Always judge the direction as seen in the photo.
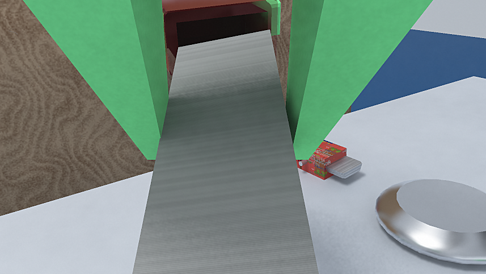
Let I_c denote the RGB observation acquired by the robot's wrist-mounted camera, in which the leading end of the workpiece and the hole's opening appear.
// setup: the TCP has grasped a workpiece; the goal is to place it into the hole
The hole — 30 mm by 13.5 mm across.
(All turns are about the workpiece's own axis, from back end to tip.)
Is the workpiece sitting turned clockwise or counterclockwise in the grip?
Counterclockwise
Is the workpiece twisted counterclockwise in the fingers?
Yes
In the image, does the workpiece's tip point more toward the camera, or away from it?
Away
